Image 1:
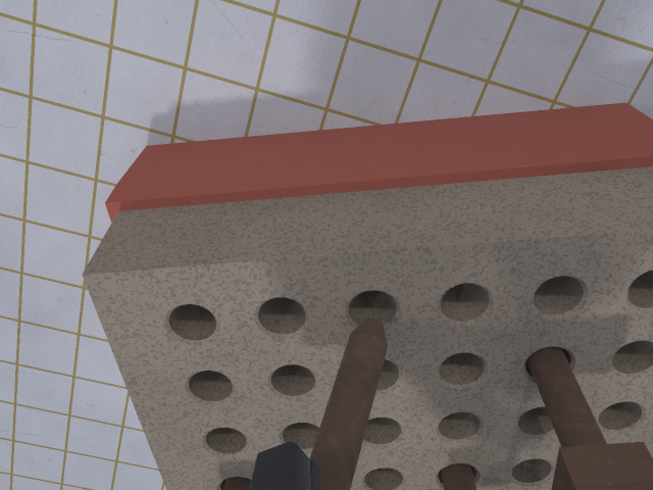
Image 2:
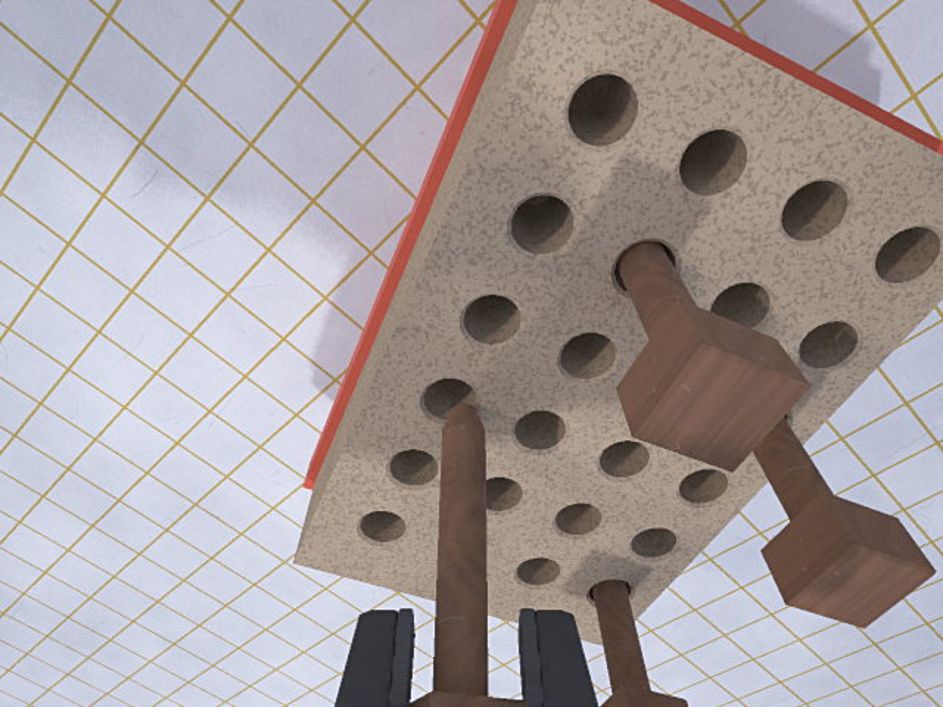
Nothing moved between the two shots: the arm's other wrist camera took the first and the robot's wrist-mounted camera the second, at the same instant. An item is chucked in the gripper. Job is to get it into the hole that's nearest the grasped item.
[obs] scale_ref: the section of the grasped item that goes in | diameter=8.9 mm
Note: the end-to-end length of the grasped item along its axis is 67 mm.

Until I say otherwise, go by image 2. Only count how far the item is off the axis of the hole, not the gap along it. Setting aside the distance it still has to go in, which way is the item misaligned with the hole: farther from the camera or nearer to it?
Farther
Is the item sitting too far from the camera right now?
Yes
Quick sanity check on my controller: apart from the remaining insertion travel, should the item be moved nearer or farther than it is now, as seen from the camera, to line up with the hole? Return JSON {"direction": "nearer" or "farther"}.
{"direction": "nearer"}
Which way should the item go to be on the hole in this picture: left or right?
left
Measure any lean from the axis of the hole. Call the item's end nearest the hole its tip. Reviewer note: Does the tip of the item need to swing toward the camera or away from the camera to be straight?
The tip needs to swing 18° away from the camera.
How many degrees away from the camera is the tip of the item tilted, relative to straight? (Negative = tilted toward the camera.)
-18°
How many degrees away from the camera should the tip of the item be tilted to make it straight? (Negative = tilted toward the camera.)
18°
